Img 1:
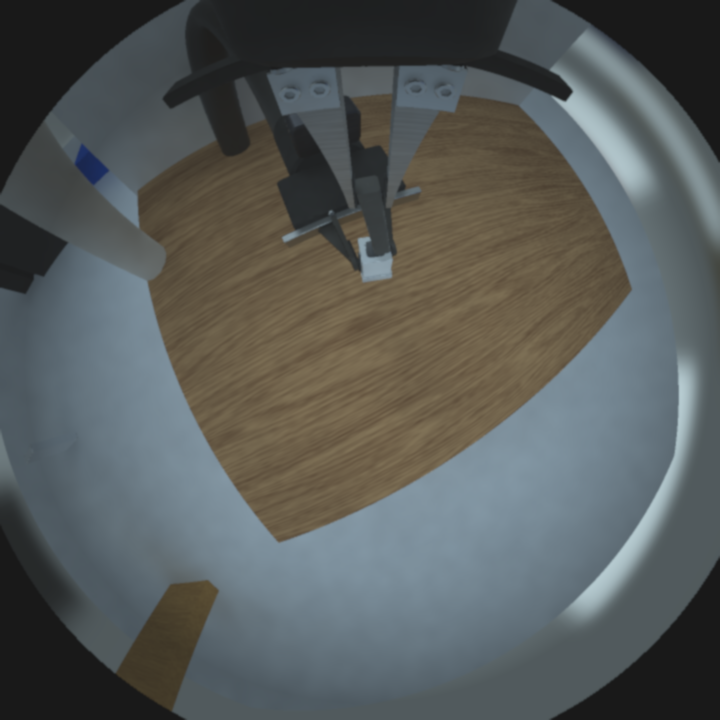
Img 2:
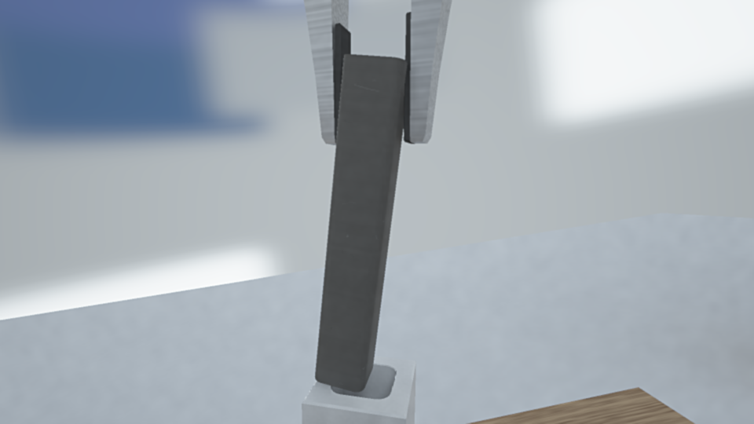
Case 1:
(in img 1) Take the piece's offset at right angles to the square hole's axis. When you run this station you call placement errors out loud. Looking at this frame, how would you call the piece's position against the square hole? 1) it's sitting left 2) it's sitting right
2
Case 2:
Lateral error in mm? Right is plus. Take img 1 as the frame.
4.5 mm
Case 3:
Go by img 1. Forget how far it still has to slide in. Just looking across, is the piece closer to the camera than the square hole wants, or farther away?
farther away
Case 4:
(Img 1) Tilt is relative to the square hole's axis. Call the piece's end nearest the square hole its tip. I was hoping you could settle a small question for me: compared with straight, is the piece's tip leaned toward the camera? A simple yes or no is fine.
Yes
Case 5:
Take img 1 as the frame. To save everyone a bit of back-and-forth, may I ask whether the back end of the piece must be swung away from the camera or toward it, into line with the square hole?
Toward
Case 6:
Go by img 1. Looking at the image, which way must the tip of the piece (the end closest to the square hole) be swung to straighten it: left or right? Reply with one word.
left
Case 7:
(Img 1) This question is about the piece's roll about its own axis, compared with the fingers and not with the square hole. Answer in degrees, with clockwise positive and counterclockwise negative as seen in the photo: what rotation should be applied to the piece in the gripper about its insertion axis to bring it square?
+7°
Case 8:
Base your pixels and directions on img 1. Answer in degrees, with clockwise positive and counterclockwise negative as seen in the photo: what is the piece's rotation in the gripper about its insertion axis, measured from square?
-7°
